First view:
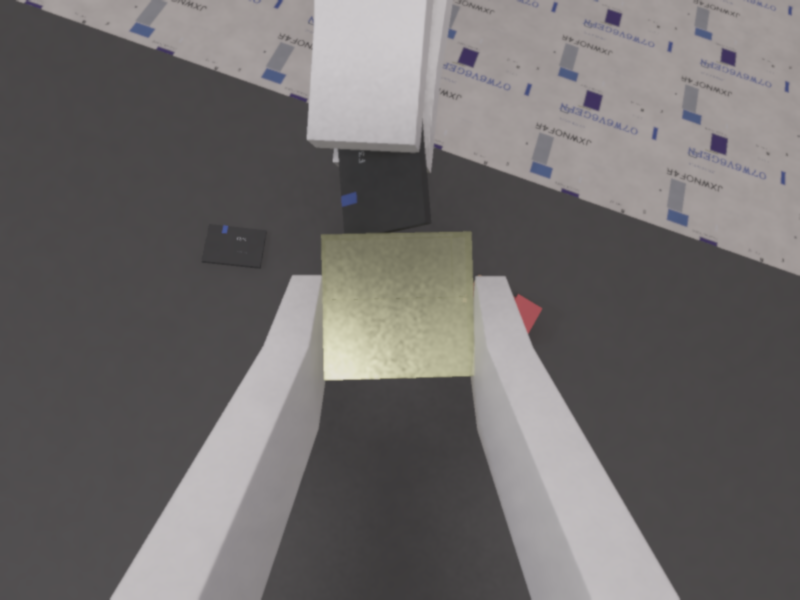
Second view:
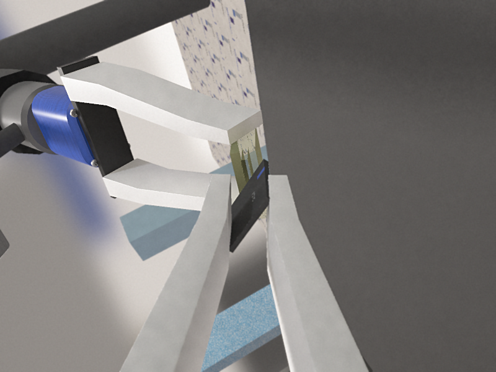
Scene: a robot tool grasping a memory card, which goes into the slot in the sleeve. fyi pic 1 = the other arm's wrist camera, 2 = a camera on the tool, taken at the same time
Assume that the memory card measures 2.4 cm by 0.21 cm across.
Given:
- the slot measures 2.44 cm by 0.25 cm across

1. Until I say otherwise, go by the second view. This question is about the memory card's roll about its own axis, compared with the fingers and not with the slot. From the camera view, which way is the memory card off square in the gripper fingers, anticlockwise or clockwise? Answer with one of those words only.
clockwise
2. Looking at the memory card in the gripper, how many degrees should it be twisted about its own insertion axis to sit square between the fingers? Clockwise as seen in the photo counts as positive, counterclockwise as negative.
-31.2°
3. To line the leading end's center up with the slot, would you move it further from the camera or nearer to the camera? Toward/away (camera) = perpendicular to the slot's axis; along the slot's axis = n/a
further
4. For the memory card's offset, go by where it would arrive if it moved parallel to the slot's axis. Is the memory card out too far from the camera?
No
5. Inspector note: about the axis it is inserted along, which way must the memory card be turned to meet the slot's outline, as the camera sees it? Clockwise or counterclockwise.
counterclockwise
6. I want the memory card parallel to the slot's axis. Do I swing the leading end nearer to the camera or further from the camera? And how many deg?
nearer, 3.4 degrees
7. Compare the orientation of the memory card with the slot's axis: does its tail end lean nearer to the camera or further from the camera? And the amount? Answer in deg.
nearer, 3.4 degrees
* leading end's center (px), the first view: [385, 232]
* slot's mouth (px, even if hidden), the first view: [395, 236]
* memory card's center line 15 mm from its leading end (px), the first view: [380, 165]
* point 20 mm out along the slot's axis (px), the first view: [393, 145]
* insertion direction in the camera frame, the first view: [0.02, 1.00, -0.02]
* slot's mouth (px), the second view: [250, 187]
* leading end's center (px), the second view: [249, 183]
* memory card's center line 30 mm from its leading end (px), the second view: [249, 223]
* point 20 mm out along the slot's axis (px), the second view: [249, 214]
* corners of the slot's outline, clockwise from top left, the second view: [241, 160], [247, 159], [258, 211], [253, 212]
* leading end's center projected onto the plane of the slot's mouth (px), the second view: [249, 182]
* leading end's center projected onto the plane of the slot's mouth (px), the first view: [385, 236]
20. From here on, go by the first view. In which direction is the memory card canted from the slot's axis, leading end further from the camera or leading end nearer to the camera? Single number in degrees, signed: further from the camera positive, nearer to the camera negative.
-1.0
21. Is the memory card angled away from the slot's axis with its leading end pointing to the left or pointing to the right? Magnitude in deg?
right, 3.2 degrees
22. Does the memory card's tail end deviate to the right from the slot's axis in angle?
no
